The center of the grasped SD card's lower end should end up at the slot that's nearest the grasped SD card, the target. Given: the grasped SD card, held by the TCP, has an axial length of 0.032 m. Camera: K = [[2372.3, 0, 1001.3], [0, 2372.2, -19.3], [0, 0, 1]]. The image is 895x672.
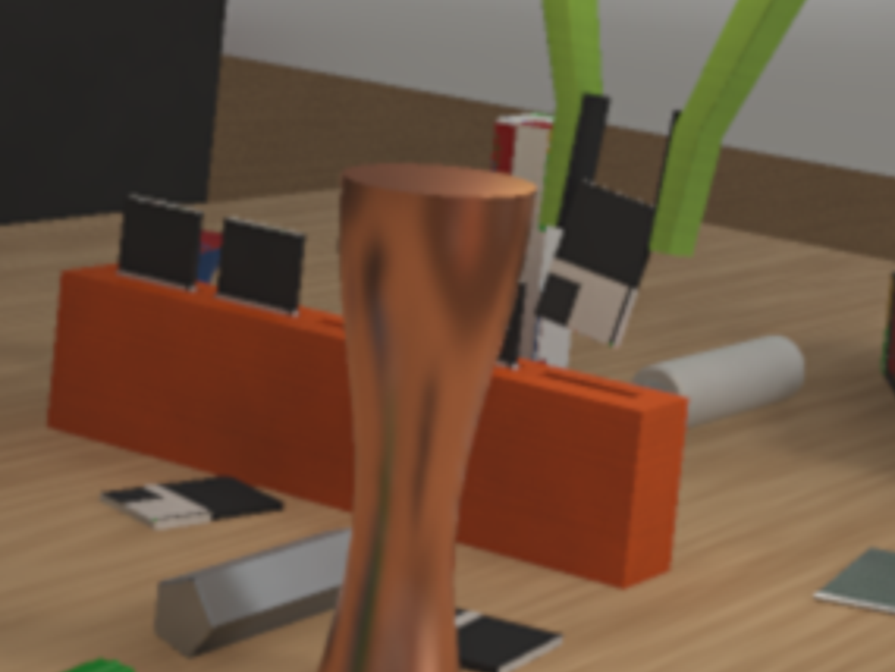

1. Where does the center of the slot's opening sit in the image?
[588, 384]
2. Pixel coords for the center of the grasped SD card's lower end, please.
[575, 331]
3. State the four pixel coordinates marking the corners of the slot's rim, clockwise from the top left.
[535, 374], [546, 371], [642, 394], [632, 397]
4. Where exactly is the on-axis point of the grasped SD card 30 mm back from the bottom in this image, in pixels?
[619, 203]
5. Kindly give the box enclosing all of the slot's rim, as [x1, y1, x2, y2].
[535, 371, 642, 397]
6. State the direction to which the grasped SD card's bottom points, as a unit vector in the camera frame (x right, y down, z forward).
[-0.32, 0.94, -0.09]
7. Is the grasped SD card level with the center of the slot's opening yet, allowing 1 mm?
no
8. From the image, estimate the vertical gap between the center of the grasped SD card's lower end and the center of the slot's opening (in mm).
11 mm
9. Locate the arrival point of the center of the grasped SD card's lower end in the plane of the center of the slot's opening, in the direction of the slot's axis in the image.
[569, 380]
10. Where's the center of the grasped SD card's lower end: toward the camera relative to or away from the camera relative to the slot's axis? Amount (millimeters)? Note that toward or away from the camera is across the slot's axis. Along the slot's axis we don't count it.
Can't tell exactly from this view: somewhere between 5 mm toward and 8 mm away. I'd look again from closer, or from another side.
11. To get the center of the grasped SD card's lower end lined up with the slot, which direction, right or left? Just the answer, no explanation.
right
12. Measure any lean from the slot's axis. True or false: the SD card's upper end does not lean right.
false
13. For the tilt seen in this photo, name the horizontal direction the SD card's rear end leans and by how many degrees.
Right, 13°
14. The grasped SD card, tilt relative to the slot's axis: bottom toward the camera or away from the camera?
toward
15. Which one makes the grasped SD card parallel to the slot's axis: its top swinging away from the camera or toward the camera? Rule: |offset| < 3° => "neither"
toward
